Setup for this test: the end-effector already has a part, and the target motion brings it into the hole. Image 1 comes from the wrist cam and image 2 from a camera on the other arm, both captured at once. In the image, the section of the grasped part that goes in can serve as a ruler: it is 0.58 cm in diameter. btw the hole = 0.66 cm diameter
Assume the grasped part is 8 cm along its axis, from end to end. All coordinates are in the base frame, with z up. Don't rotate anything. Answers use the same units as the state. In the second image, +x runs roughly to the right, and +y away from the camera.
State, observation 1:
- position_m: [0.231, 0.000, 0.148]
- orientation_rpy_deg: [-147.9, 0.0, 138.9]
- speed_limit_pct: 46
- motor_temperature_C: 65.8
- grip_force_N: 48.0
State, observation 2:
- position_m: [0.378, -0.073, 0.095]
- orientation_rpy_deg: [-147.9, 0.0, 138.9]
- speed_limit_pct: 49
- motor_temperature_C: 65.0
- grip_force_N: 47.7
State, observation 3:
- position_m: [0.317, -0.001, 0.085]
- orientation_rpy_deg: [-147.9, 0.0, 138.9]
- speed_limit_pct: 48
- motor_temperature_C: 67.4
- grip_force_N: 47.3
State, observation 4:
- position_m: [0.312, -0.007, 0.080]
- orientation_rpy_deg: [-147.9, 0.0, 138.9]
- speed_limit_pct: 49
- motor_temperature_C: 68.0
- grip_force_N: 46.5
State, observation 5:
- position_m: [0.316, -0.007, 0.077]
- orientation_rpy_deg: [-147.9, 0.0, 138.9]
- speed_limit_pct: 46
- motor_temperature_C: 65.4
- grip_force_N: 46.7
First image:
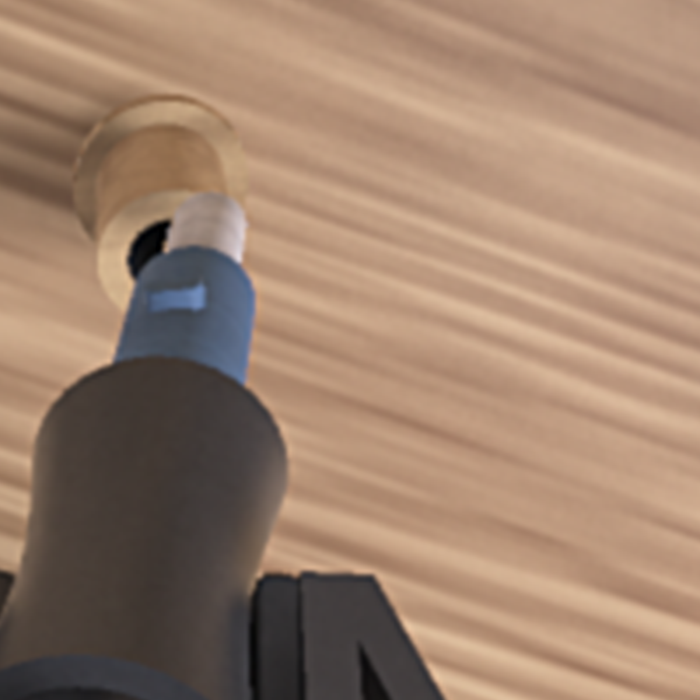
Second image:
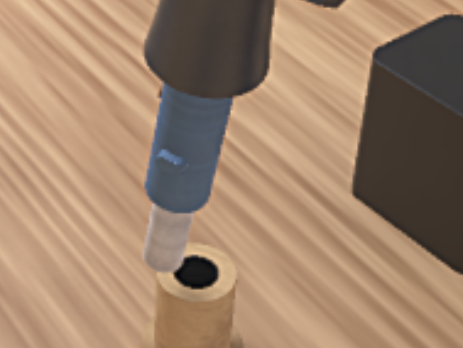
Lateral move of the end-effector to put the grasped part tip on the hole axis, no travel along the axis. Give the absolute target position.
[0.321, -0.005, 0.077]
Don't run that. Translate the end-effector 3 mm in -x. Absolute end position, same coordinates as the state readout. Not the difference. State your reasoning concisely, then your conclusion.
Now at [0.316, -0.007, 0.077]
Move by [-0.003, 0.000, 0.000]
x: 0.316 - 0.003 = 0.313
y: -0.007 + 0.000 = -0.007
z: 0.077 + 0.000 = 0.077
Answer: [0.313, -0.007, 0.077]
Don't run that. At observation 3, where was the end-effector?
[0.317, -0.001, 0.085]
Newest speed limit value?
46%
